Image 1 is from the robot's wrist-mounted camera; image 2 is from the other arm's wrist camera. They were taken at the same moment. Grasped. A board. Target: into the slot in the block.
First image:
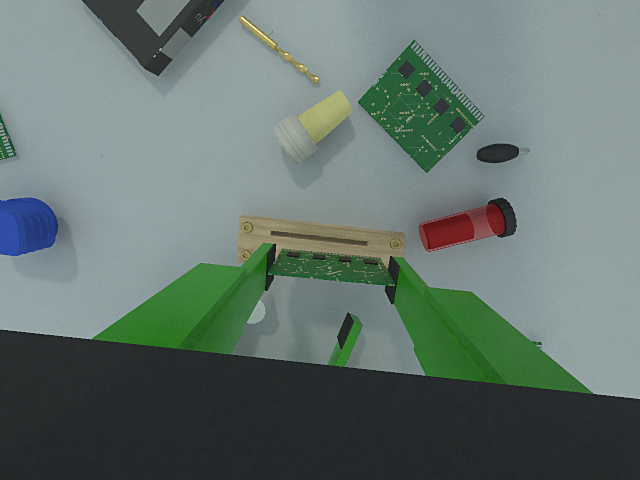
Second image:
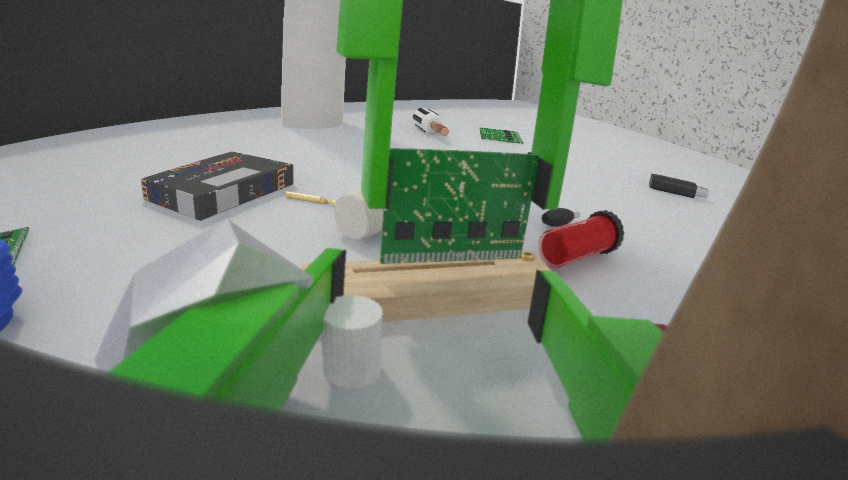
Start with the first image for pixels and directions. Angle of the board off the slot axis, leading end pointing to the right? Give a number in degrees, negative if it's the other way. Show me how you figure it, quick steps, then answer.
Leading end at [330, 254]
30 mm back along its center line: [331, 270]
If it were straight, that would be at [329, 270]
The difference has a component of 1.6 px to the right
At about 2.04 px/mm, that's 1.6 / 2.04 = 0.8 mm
Its tail end leans asin(0.8 / 30) = 2° that way, so its leading end points to the left
Final answer: -2

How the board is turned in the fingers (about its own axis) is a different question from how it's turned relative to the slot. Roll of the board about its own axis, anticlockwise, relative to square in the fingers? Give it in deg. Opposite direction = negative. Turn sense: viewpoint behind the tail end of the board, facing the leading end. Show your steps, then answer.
Across its leading end, its midline runs from [283, 249] to [378, 258]
Square in the fingers, that would run from [283, 249] to [378, 259]
So it's rolled about 1° anticlockwise
Final answer: 1

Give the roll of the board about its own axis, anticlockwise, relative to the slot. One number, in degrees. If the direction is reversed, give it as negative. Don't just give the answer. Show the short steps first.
Across its leading end, its midline runs from [283, 249] to [378, 258]
Matched to the slot, that would run from [283, 249] to [378, 259]
So it's rolled about 1° anticlockwise
Final answer: 1

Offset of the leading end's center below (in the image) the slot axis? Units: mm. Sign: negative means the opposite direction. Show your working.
Leading end at [330, 254], slot at [319, 238]
Gap along the axis ≈ 5.8 mm
Pushed straight in, it lands at [331, 251]
Its miss has a component of 12.8 px toward the bottom of the picture
Scale that way ≈ 1.62 px/mm
Offset = 12.8 / 1.62 = 7.9 mm
Final answer: 7.9

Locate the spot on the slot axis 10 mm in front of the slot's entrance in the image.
[317, 242]

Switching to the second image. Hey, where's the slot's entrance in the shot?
[427, 266]

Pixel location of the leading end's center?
[453, 260]

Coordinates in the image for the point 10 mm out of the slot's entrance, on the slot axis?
[429, 243]

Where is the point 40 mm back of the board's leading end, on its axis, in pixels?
[466, 158]

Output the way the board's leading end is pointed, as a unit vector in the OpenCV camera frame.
[-0.09, 0.91, 0.40]

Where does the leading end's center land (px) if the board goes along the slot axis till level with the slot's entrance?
[451, 273]

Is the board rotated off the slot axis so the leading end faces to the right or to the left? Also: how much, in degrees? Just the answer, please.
Left, 1°
